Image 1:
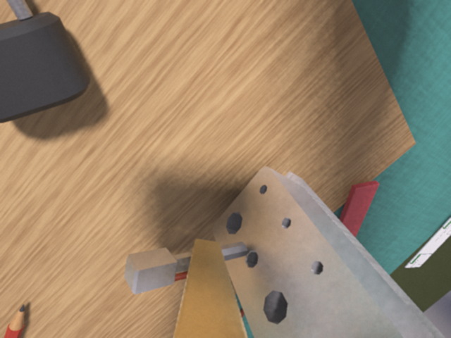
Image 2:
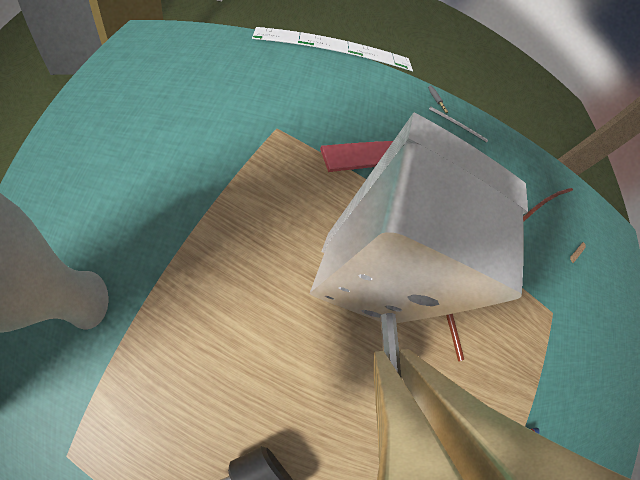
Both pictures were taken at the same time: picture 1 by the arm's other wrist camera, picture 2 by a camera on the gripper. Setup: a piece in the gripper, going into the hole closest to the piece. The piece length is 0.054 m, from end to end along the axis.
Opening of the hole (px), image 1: (251, 259)
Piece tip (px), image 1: (242, 249)
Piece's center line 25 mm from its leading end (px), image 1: (197, 259)
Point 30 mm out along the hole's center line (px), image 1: (199, 244)
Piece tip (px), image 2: (387, 315)
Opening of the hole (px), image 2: (393, 308)
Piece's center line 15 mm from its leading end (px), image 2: (390, 347)
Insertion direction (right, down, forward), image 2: [0.33, -0.86, 0.39]
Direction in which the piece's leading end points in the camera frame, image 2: [0.00, -0.83, 0.55]
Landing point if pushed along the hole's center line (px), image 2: (389, 310)
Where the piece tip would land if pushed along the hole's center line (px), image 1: (245, 250)

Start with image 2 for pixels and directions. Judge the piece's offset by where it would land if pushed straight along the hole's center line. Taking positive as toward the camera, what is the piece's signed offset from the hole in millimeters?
-6 mm

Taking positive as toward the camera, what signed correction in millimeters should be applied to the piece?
+6 mm

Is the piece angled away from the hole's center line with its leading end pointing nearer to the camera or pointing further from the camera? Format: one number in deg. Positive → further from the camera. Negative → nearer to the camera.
6

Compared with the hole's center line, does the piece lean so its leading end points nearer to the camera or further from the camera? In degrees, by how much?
6 degrees further
